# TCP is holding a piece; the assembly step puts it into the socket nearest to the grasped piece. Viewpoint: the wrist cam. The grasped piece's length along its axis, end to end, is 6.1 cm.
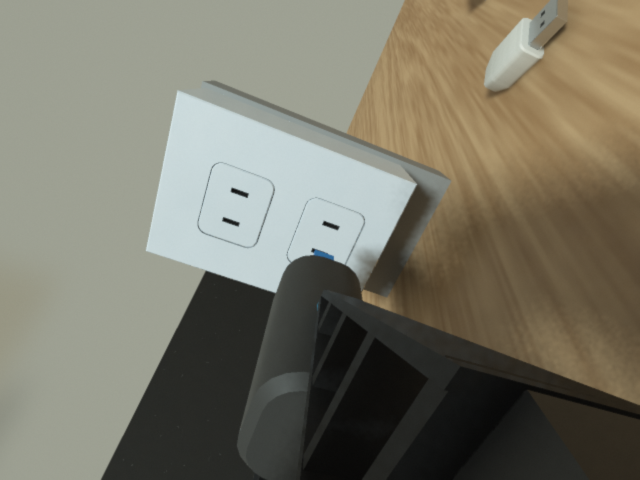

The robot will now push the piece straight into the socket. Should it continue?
Not yet. Shift the piece 3 mm right and 1 mm away from the camera. Then slide it straight in.

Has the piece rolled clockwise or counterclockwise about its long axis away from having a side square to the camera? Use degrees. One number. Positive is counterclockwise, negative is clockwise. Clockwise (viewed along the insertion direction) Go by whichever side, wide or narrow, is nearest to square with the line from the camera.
-17

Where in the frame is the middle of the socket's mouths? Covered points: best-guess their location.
[325, 239]

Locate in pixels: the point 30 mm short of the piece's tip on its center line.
[313, 327]

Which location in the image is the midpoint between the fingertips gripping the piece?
[311, 356]

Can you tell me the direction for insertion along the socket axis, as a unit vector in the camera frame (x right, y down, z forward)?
[0.01, -0.42, 0.91]

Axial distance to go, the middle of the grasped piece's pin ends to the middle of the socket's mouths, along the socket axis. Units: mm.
28 mm

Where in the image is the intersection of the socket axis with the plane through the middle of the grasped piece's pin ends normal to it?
[325, 274]

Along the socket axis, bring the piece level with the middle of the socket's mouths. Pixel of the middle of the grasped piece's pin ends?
[318, 235]
